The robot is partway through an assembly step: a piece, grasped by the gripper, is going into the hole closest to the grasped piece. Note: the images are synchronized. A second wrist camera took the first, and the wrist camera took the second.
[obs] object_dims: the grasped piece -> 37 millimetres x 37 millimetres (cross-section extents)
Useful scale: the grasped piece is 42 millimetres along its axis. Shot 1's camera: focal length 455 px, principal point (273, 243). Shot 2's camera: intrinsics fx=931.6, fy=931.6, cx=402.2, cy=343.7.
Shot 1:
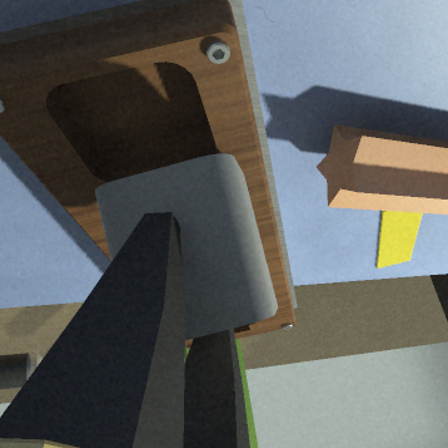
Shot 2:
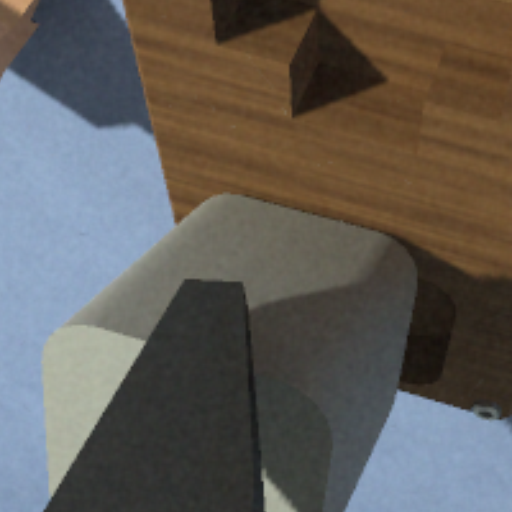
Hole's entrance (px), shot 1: (139, 130)
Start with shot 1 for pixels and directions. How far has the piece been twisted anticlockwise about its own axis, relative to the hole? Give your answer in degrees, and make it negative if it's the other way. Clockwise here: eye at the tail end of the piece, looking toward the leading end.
+2
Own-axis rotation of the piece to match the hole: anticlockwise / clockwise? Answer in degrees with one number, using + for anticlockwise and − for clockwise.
-2
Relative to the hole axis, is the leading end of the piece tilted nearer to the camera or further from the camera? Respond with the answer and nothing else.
Nearer
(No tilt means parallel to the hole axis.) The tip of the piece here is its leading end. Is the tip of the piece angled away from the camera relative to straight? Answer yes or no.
no
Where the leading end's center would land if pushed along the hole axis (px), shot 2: (316, 267)
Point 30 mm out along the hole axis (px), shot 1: (143, 219)
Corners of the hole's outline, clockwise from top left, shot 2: (239, 225), (461, 289), (437, 392), (255, 338)
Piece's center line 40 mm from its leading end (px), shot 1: (210, 321)
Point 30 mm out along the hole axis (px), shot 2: (290, 466)
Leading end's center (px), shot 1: (176, 183)
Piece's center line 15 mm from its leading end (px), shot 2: (261, 364)
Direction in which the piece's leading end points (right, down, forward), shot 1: [-0.25, -0.97, 0.06]
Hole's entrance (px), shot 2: (347, 316)
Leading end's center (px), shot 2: (295, 316)
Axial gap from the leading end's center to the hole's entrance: 10 mm
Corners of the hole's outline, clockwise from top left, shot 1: (32, 90), (187, 55), (221, 161), (102, 188)
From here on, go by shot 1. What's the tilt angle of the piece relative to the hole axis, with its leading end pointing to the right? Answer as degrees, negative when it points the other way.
-9
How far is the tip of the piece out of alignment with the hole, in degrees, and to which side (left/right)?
9 degrees, left
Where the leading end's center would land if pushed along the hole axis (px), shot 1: (174, 157)
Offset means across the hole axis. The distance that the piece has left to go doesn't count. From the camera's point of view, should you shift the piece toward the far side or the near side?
The near side
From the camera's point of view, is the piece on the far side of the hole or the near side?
The far side
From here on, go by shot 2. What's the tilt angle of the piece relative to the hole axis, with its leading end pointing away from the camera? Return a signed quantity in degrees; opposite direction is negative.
+27
